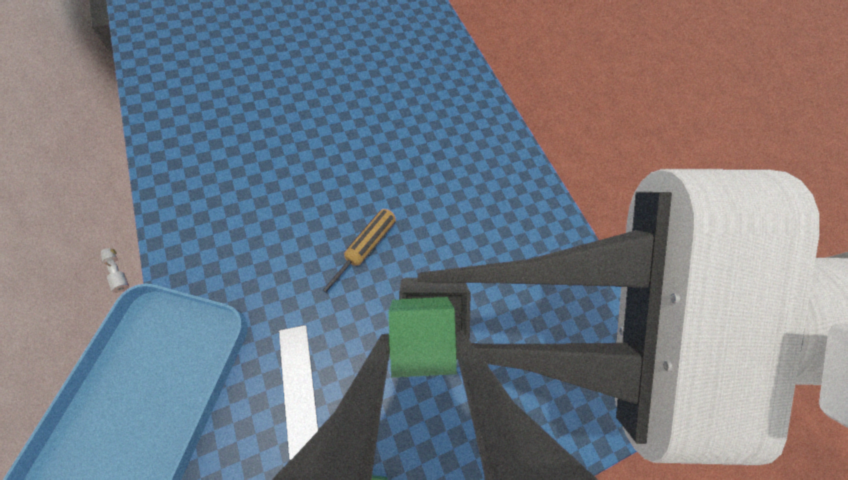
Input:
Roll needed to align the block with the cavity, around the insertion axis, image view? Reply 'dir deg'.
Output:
cw 3
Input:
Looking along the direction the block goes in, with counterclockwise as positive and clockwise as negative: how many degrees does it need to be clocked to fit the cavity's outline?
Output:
-3°
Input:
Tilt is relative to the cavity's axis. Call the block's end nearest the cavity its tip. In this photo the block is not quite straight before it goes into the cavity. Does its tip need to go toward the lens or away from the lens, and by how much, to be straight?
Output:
Toward the lens, 8°
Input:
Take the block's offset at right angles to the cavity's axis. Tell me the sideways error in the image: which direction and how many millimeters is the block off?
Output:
Left, 6.8 mm
